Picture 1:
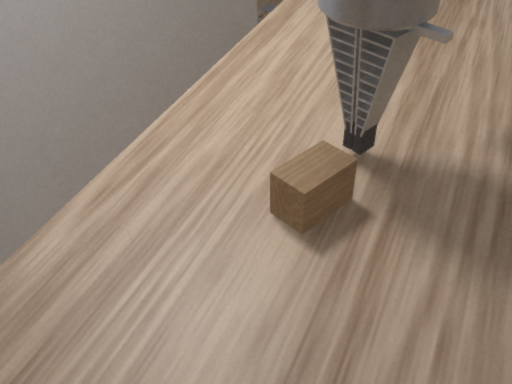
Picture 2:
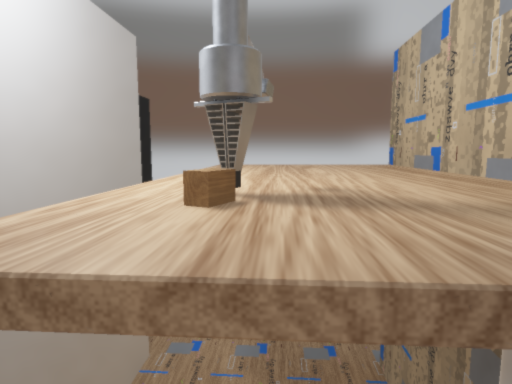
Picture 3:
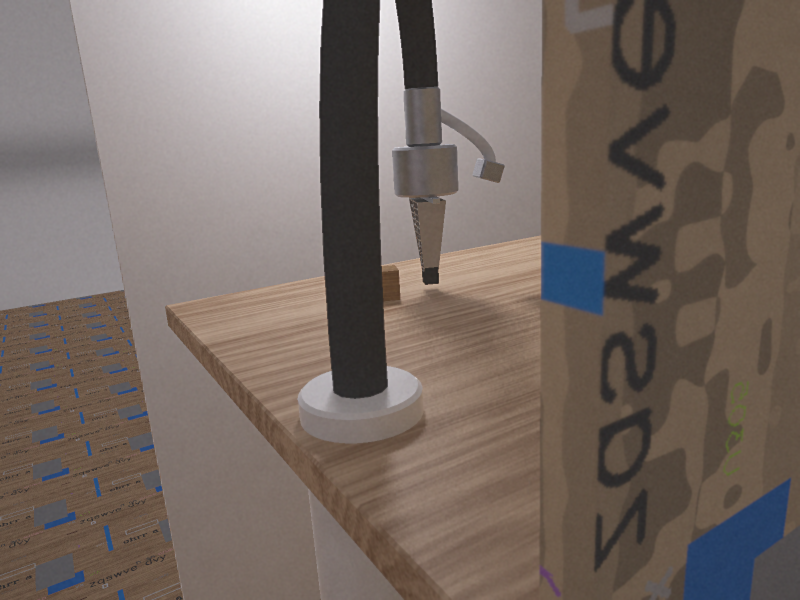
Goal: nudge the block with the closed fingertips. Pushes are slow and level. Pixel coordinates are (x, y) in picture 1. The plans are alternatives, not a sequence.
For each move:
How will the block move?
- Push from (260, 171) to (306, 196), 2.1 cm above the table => It slides, and turns counterclockwise by about 40° (seen from above).
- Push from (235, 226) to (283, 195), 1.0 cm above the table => It slides, and turns clockwise by about 10° (seen from above).
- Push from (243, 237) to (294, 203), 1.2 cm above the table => It slides along with almost no turn.
